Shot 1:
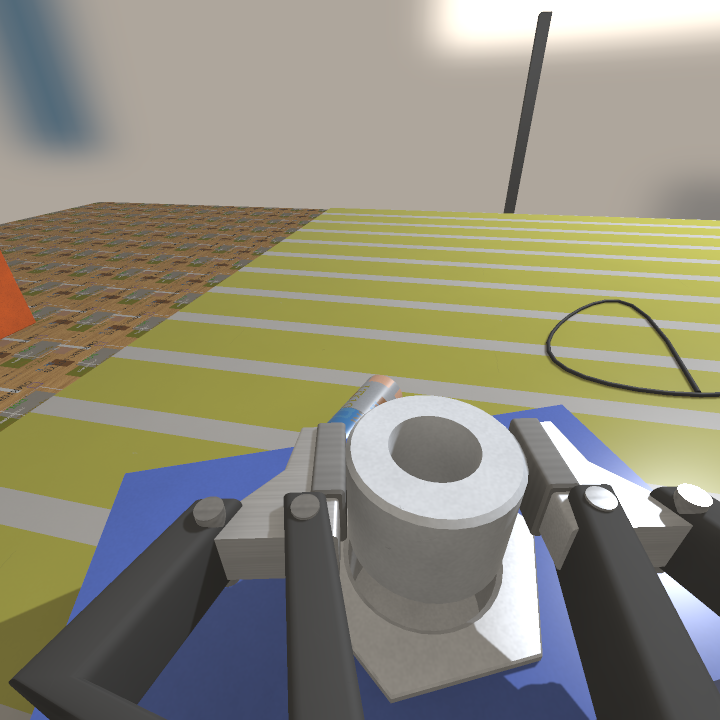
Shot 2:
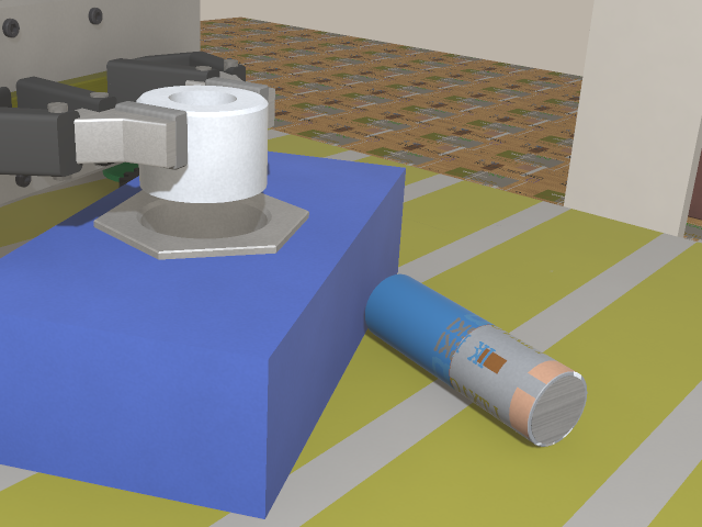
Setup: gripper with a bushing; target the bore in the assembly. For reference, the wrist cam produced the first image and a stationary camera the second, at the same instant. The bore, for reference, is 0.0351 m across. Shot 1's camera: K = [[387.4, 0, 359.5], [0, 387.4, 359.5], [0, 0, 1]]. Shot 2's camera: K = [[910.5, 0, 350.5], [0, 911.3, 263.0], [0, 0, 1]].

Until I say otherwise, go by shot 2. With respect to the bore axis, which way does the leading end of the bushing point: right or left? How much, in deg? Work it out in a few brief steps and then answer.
Leading end at (204, 183)
20 mm back along its center line: (203, 111)
If it were straight, that would be at (203, 111)
The difference has a component of 0.3 px left
At about 3.77 px/mm, that's 0.3 / 3.77 = 0.1 mm
Its upper end leans asin(0.1 / 20) = 0° that way
Answer: 0°
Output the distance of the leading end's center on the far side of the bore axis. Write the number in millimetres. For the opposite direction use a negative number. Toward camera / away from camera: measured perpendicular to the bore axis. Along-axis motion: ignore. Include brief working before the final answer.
Shot 2: leading end at (204, 183), bore at (204, 214)
Shot 1: leading end at (424, 522), bore at (421, 546)
Let g be the gap along the axis, d the offset away from shot 2's camera, and s the offset to the right in shot 2
s ≈ -0.2 mm
In shot 2 it looks 8.8 mm out along the axis: 0.94 g + 0.33 d = 8.8
In shot 1 it looks 5.0 mm out along the axis: 0.55 g - 0.63 d + 0.55 s = 5.0
Solving: g = 9.3 mm, d = 0.0 mm
Answer: 0.0
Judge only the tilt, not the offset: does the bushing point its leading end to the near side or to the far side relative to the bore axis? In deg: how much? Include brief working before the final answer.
Leading end at (204, 183)
20 mm back along its center line: (203, 111)
If it were straight, that would be at (203, 111)
The difference has a component of 0.0 px to the far side
At about 0.86 px/mm, that's 0.0 / 0.86 = 0.0 mm
Its upper end leans asin(0.0 / 20) = 0° that way
Answer: 0°
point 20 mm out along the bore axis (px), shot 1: (428, 490)
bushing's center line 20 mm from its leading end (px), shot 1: (432, 459)
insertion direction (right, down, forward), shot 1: [0.01, 0.85, 0.52]
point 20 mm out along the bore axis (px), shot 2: (204, 145)
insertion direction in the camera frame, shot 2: [-0.05, 0.92, 0.38]
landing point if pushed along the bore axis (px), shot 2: (204, 214)
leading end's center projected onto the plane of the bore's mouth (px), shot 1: (421, 547)
